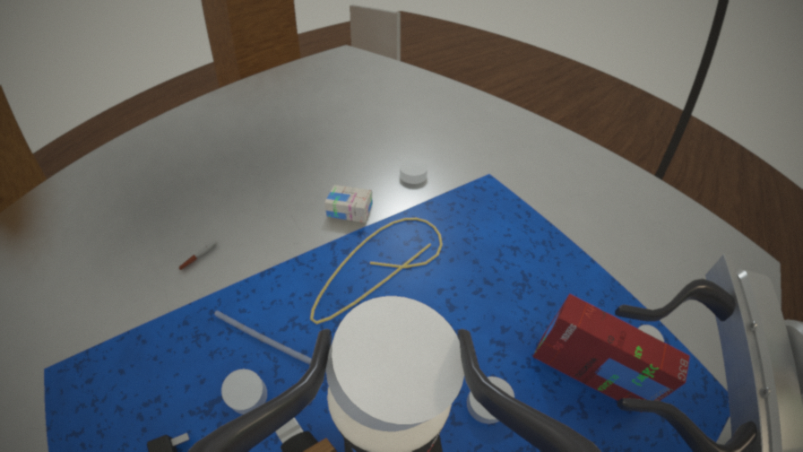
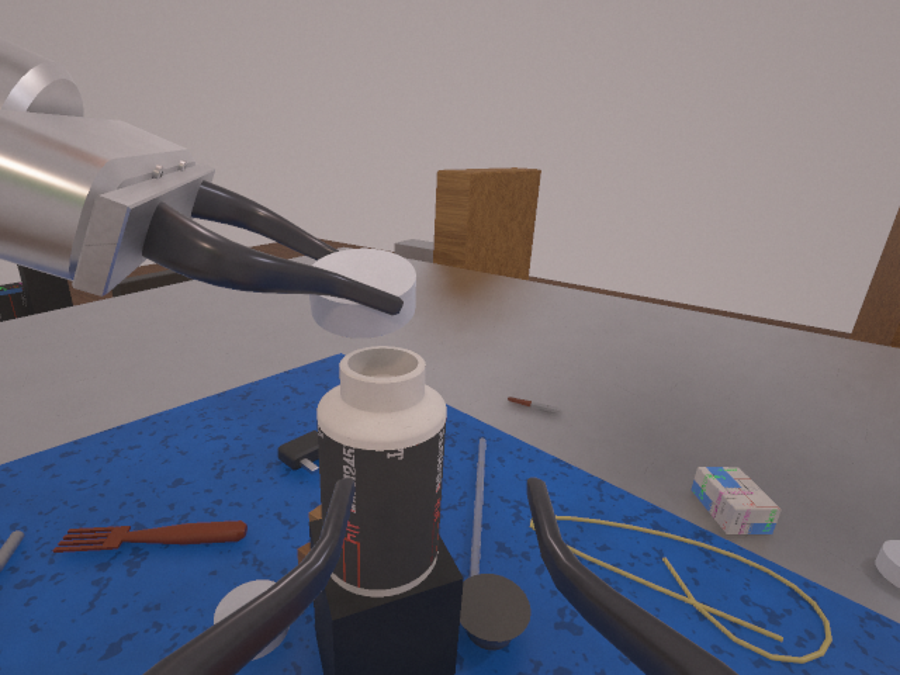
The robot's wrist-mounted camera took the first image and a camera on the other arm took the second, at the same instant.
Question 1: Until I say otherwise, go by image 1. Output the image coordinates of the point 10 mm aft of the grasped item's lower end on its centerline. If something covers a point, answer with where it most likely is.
(397, 361)

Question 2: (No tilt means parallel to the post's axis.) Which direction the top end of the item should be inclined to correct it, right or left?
It should be inclined to the left.

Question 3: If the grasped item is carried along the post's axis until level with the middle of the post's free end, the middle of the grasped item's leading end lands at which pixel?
(389, 395)

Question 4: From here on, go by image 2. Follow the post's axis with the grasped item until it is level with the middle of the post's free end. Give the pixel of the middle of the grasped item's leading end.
(364, 363)

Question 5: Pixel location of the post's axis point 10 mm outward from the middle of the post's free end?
(383, 338)

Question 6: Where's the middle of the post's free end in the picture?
(383, 362)

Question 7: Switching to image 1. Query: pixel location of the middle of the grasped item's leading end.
(388, 371)

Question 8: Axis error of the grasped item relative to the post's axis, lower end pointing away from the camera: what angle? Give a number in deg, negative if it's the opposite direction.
5

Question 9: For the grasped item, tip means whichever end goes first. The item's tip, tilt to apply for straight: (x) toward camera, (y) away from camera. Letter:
x

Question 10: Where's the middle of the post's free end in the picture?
(389, 376)

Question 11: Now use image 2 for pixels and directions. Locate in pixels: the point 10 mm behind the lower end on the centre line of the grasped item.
(362, 284)

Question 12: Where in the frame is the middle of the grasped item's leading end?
(363, 307)

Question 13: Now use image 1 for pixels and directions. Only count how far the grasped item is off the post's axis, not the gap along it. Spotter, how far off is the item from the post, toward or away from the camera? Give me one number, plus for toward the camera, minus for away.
+7.5 mm

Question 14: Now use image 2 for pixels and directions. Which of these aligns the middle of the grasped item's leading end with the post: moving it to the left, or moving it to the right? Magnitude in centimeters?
right, 0.74 cm

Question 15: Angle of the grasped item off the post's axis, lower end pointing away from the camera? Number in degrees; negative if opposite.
16

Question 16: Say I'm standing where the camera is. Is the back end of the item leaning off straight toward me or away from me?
Toward
